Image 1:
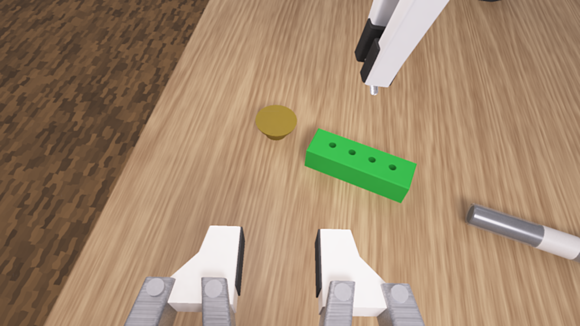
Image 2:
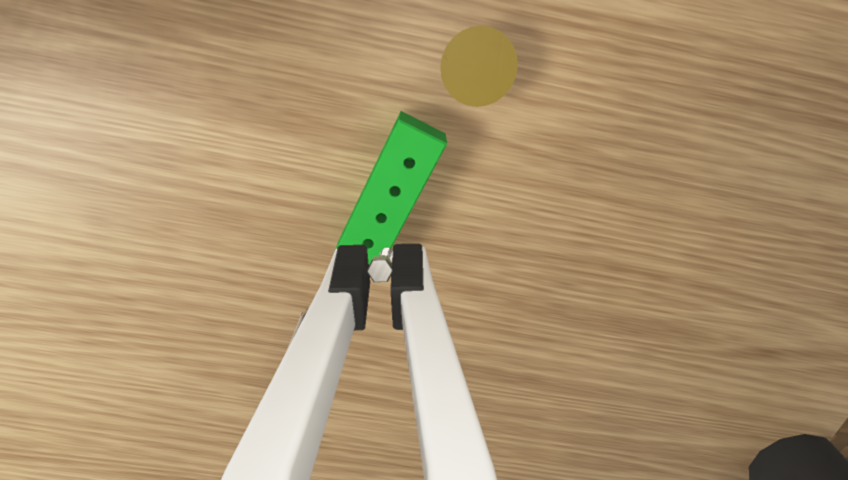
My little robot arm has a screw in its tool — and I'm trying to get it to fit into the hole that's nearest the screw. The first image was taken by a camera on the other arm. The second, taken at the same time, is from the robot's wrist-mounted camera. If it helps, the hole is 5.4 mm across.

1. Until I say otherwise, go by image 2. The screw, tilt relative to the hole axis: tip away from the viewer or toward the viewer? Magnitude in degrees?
away, 15 degrees
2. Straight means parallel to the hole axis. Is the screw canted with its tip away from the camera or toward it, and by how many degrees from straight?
Tip away from the camera, 15°
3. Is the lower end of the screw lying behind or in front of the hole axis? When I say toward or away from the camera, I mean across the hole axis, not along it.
behind
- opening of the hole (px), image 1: (352, 151)
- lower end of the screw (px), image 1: (374, 92)
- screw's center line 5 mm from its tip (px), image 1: (373, 86)
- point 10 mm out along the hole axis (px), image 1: (354, 143)
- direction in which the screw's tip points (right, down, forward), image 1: [0.22, 0.53, 0.81]
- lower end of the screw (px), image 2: (387, 254)
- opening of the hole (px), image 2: (395, 191)
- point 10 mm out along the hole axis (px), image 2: (394, 199)
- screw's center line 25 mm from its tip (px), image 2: (380, 269)
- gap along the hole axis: 61.6 mm
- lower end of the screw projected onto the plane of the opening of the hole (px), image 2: (394, 196)
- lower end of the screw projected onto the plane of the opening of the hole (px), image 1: (355, 152)
